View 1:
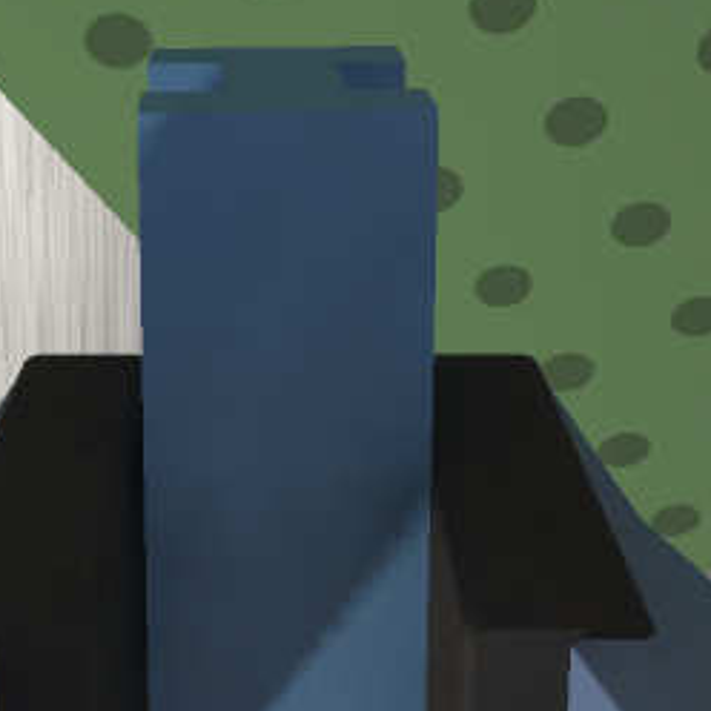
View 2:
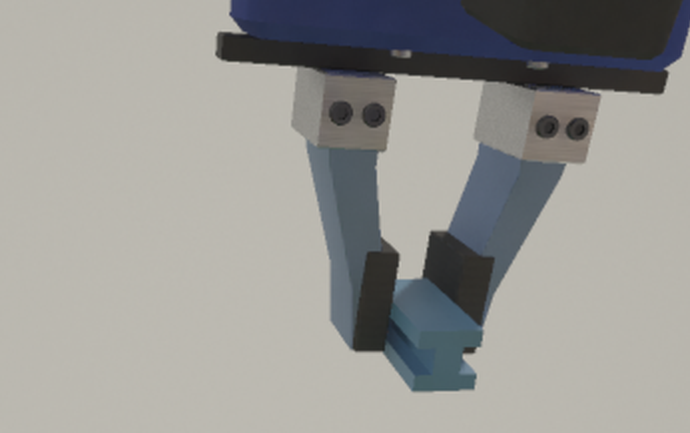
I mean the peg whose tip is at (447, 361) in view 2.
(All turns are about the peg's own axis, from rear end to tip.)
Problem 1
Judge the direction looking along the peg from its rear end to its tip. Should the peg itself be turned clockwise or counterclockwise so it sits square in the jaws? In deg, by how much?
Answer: counterclockwise, 3.1°
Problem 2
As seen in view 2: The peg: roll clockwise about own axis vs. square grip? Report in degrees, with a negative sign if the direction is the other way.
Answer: -3.1
